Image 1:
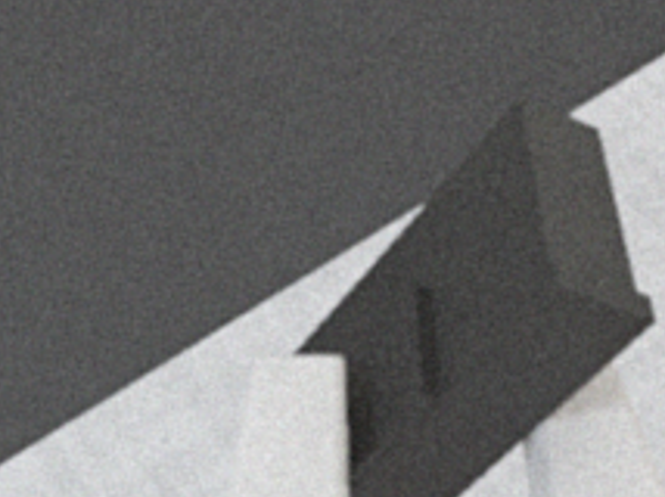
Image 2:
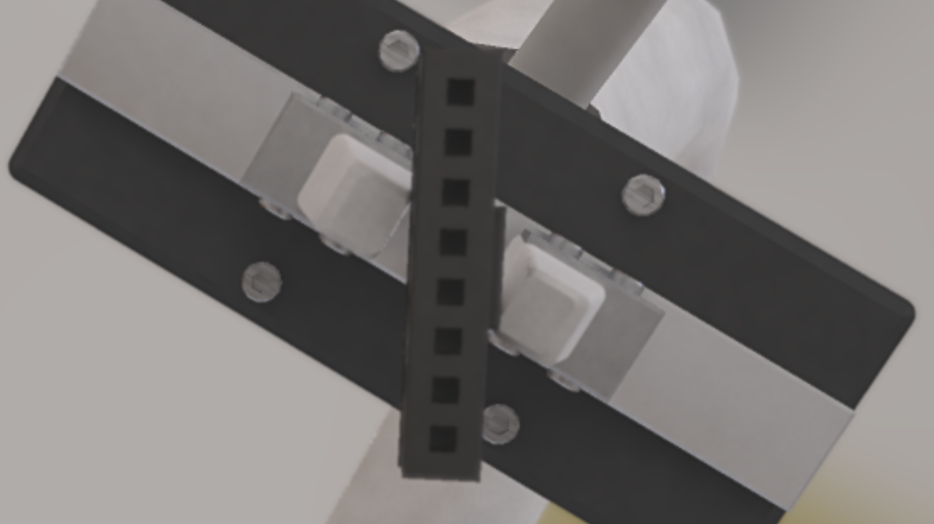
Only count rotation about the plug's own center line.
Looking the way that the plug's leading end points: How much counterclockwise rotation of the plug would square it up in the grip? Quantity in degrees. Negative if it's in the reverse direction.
29
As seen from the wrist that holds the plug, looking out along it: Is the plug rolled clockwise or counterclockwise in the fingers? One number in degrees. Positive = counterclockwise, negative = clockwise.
-29
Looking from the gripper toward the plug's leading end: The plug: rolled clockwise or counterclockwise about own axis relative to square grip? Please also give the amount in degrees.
clockwise, 29 degrees
